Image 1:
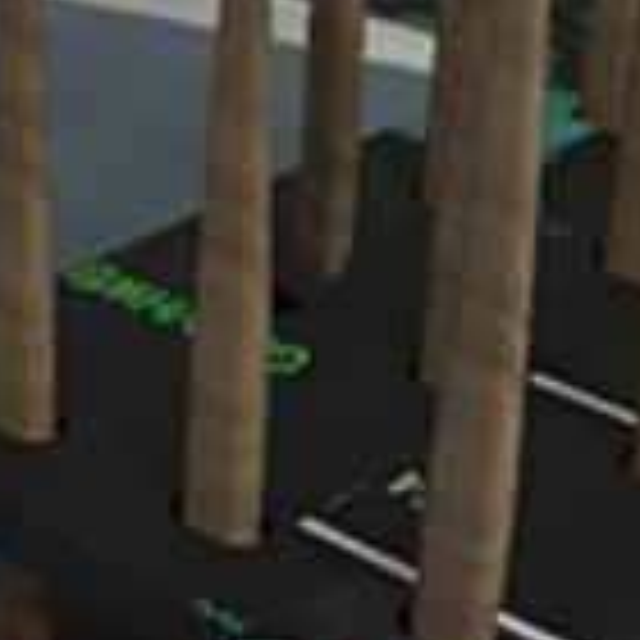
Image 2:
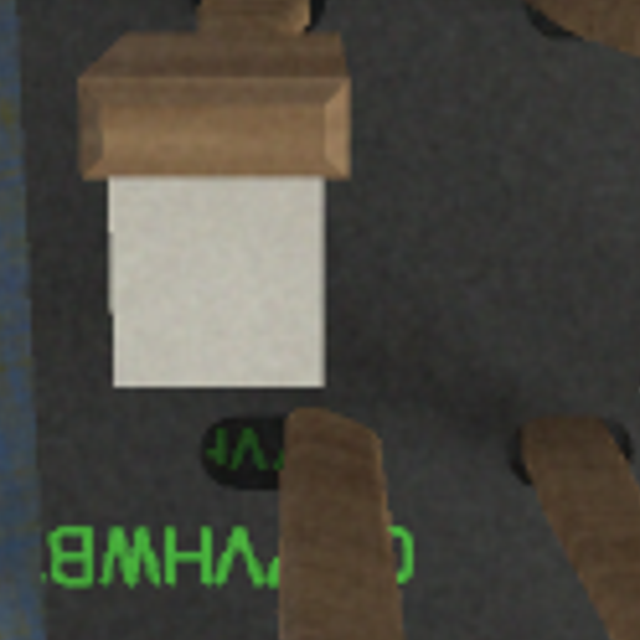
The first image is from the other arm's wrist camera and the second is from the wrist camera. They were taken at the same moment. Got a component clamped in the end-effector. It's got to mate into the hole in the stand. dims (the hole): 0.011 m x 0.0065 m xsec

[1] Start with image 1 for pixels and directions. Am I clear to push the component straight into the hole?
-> Not yet. Turn the component 20 deg counterclockwise, as seen from its rear end. Move the component 0.69 cm left. Then guide it straight in.
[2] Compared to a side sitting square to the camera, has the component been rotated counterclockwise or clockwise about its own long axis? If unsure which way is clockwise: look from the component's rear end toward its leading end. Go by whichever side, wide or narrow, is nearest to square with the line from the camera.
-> counterclockwise
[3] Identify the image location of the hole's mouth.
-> (258, 296)
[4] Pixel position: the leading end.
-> (321, 270)
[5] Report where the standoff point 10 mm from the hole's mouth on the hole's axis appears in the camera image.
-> (262, 216)
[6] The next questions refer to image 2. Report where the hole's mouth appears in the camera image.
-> (262, 453)
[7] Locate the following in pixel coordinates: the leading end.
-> (331, 426)
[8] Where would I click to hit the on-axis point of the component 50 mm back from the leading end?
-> (341, 624)
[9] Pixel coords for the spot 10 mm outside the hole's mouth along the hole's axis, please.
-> (259, 484)
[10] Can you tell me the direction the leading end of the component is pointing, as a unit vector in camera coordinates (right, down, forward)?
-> [0.00, -0.35, 0.94]
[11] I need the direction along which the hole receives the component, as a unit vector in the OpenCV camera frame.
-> [0.00, -0.35, 0.94]
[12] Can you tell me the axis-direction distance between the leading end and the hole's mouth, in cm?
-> 0.41 cm
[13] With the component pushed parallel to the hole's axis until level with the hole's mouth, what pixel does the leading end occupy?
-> (330, 414)
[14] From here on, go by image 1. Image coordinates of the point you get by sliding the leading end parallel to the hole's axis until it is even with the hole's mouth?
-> (319, 303)
